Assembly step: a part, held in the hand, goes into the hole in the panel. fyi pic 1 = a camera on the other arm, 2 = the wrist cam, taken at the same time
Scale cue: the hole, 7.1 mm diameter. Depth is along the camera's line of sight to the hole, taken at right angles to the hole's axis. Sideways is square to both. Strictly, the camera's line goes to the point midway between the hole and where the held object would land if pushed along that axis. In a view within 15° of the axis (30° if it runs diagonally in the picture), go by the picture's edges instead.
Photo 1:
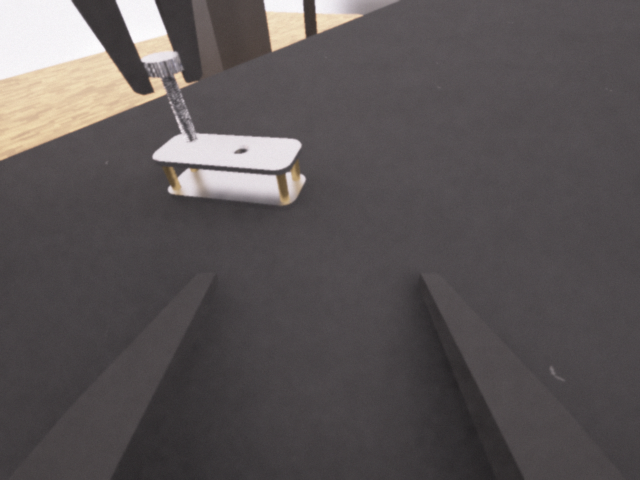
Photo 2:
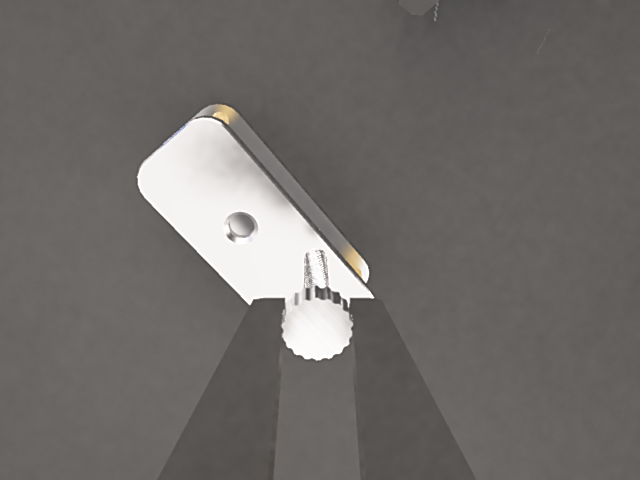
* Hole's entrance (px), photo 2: [240, 228]
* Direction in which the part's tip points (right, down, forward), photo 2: [-0.02, -0.38, 0.93]
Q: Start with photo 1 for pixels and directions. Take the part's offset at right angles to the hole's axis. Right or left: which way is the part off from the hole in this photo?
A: It's off to the left.
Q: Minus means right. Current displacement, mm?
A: 20.8 mm
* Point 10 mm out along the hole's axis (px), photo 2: [235, 242]
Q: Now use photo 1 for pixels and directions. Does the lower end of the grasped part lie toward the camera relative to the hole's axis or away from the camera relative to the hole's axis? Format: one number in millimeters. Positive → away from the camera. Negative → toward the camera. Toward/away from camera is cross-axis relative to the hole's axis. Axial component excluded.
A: -1.7
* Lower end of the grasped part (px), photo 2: [315, 258]
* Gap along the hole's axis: 10.7 mm
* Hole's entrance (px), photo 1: [240, 149]
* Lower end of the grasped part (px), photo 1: [191, 140]
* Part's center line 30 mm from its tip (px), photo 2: [317, 317]
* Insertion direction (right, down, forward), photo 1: [0.07, 0.72, 0.69]
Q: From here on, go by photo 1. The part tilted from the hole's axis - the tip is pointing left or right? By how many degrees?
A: Right, 1°
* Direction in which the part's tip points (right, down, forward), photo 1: [0.07, 0.71, 0.70]
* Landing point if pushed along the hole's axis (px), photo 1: [199, 160]
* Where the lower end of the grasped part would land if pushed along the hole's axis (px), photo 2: [315, 241]
